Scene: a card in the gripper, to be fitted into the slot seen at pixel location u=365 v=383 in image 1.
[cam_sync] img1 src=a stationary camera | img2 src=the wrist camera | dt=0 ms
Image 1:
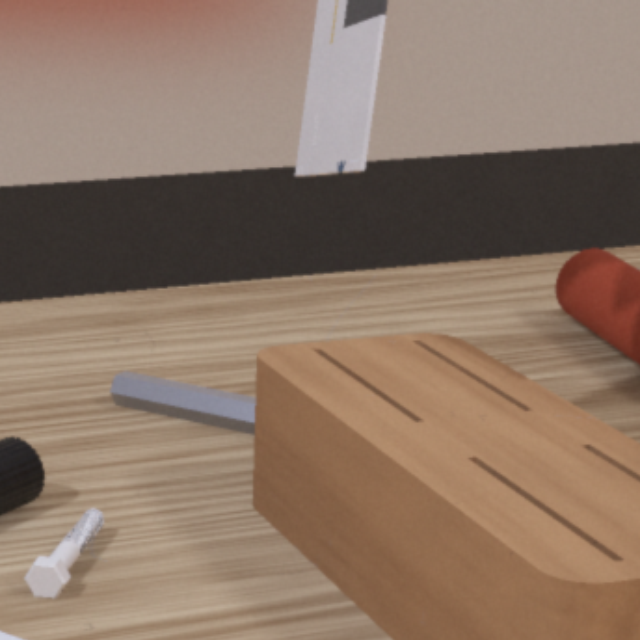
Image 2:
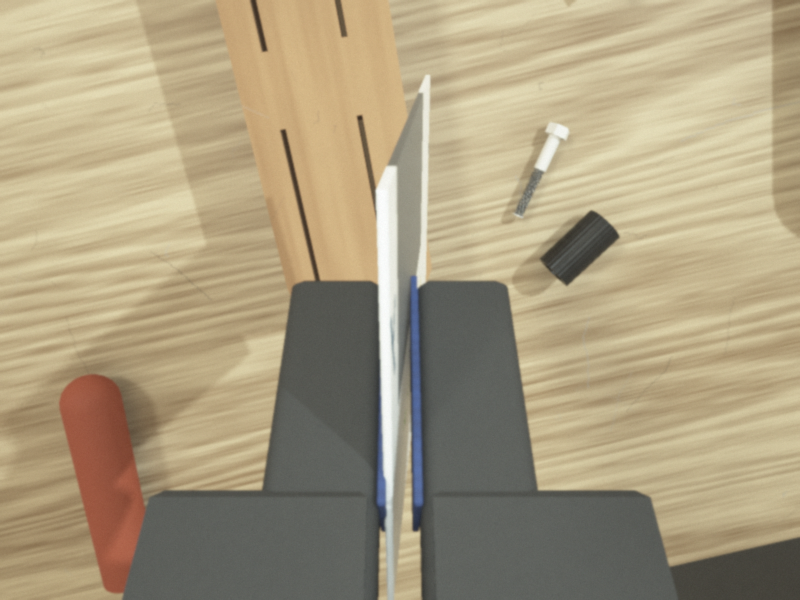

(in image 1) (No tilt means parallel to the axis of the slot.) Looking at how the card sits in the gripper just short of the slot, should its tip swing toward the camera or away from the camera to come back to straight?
Its tip should swing 14° away from the camera.

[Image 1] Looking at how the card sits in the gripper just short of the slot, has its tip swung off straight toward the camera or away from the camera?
Its tip has swung 14° toward the camera.

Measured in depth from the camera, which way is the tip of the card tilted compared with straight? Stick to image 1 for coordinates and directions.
Toward the camera

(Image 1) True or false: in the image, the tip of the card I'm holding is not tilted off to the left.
False

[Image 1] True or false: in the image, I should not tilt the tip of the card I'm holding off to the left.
True

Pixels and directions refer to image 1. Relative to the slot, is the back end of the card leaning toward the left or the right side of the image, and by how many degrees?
Toward the right side, 5 degrees

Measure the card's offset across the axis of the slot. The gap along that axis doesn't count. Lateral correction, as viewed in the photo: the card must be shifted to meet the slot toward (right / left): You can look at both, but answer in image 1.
Right

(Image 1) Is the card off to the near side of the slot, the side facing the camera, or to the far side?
near

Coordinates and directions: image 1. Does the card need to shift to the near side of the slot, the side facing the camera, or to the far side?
far
